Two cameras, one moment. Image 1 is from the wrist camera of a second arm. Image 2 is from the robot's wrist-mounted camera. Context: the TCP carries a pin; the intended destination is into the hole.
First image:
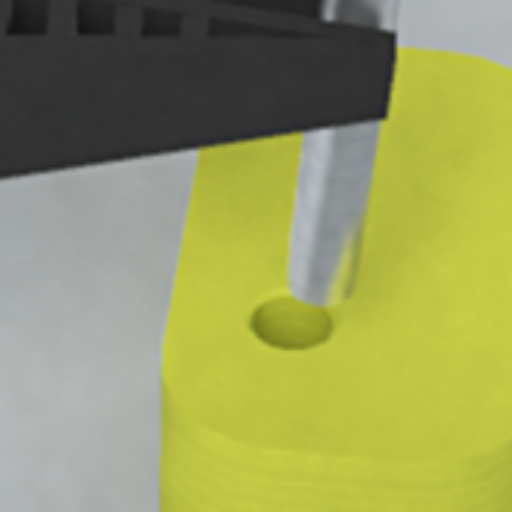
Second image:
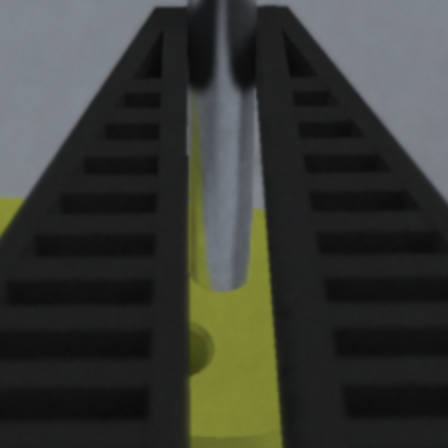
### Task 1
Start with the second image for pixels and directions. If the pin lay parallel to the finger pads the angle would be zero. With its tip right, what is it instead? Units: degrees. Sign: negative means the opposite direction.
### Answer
0
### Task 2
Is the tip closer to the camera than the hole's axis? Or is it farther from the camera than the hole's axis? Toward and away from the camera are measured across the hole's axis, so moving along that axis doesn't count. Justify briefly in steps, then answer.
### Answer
The second image: tip at (220, 271), hole at (173, 348)
The first image: tip at (320, 281), hole at (291, 317)
Let g be the gap along the axis, d the offset away from the second image's camera, and s the offset to the right in the second image
s ≈ 5.4 mm
In the second image it looks 8.0 mm out along the axis: 0.69 g + 0.73 d - 0.02 s = 8.0
In the first image it looks 2.4 mm across the axis (right is positive): 1.0 d + 0.04 s = 2.4
Solving: g = 9.4 mm, d = 2.2 mm
Final answer: Farther
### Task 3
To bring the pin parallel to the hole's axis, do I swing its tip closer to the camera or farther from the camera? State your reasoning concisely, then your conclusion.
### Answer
Tip at (220, 271)
30 mm back along its center line: (221, 31)
If it were straight, that would be at (219, 39)
The difference has a component of 8.5 px farther from the camera
At about 5.7 px/mm, that's 8.5 / 5.7 = 1.5 mm
Its top leans asin(1.5 / 30) = 3° that way, so its tip points closer to the camera
Final answer: Farther
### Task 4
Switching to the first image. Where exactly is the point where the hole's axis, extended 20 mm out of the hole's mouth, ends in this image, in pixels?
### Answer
(302, 154)
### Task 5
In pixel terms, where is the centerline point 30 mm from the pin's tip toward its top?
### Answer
(358, 15)
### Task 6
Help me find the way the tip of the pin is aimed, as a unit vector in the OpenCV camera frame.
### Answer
[-0.07, 0.66, 0.75]
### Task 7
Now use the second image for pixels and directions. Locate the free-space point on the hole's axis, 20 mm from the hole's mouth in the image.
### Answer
(168, 211)
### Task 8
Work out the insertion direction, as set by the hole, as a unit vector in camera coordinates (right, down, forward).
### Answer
[0.02, 0.82, 0.57]
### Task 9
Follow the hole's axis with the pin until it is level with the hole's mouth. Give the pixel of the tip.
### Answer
(220, 332)
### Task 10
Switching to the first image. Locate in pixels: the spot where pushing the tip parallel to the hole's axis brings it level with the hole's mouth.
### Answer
(314, 356)
